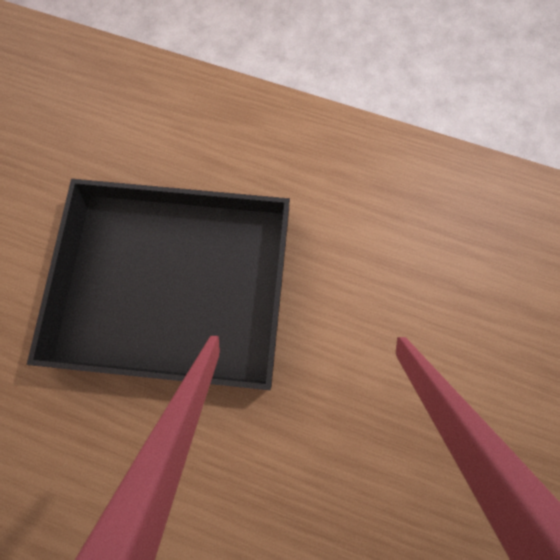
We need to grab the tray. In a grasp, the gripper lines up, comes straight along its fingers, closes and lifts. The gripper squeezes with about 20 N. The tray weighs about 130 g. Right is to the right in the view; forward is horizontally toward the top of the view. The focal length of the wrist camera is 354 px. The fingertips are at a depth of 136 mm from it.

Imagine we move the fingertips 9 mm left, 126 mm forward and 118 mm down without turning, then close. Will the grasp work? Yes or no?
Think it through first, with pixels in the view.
Open fingertips: (238, 185) and (325, 186)
Their height above the table: 37 mm
Way in: clear.
Between the pads: nothing. They close 15 mm to the side of it.
Answer: No
